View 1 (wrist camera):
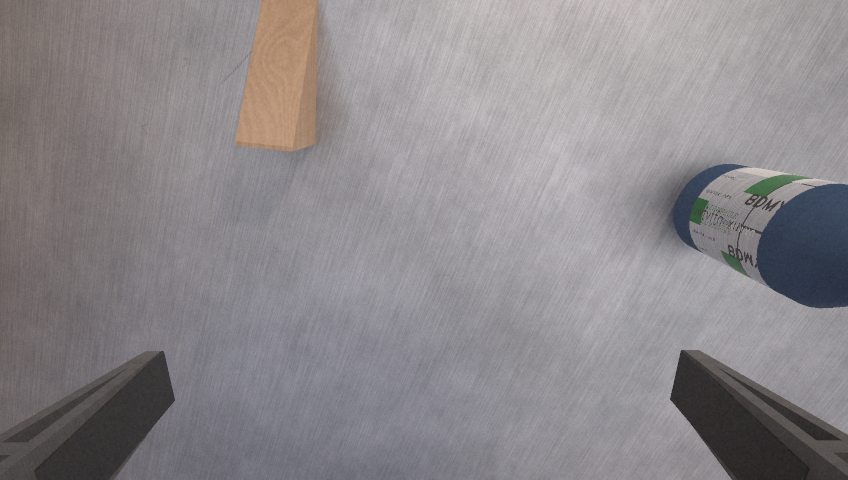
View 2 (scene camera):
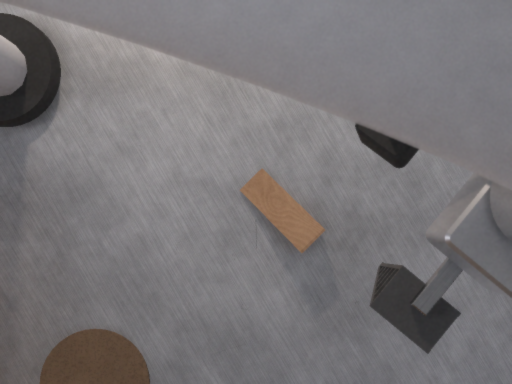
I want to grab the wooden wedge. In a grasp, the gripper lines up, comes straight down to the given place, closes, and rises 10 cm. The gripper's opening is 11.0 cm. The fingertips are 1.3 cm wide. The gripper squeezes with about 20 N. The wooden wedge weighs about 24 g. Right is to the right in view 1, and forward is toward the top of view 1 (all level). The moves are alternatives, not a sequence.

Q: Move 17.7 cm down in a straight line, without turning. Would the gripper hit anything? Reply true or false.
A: true

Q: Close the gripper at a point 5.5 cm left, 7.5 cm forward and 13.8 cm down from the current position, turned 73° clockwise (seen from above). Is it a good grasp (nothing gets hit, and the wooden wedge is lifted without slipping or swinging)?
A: No

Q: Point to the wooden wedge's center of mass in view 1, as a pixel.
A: (283, 92)

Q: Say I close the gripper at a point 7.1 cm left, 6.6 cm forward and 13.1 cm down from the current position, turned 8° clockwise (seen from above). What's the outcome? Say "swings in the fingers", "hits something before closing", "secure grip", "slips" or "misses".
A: secure grip

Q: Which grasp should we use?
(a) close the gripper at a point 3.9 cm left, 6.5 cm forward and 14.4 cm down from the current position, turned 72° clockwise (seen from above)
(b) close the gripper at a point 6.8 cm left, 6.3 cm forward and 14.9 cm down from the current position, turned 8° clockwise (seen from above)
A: (b)

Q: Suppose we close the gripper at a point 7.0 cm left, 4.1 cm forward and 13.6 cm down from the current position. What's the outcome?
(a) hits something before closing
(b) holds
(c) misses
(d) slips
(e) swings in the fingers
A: b
